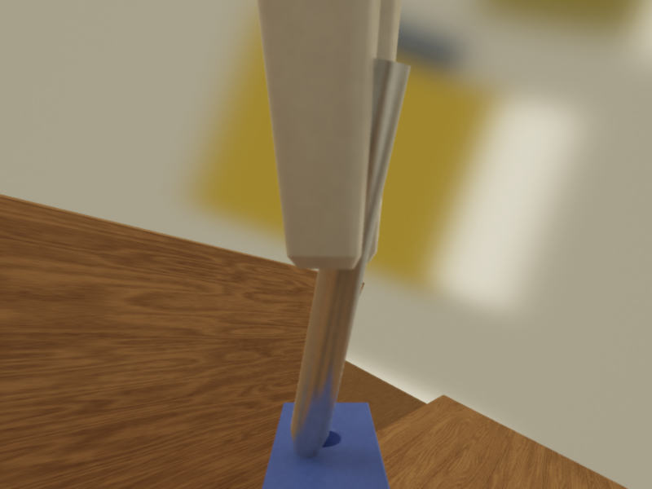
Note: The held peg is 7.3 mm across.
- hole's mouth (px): x=321, y=436
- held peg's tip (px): x=306, y=446
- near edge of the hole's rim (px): x=321, y=446
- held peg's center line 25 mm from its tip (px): x=328, y=335
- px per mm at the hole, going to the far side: 2.3
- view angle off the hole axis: 64.3°
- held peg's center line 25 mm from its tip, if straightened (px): x=306, y=315
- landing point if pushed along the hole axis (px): x=306, y=452
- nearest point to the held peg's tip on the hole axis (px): x=321, y=431
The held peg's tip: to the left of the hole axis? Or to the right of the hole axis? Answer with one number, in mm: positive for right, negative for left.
-3.0
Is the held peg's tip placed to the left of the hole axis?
yes
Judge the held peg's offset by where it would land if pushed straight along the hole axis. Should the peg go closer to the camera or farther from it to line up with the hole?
Farther
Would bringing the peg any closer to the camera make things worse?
Yes
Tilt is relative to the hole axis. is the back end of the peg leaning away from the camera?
no
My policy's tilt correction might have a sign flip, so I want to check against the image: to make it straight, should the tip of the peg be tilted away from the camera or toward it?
The tip should be tilted toward the camera.
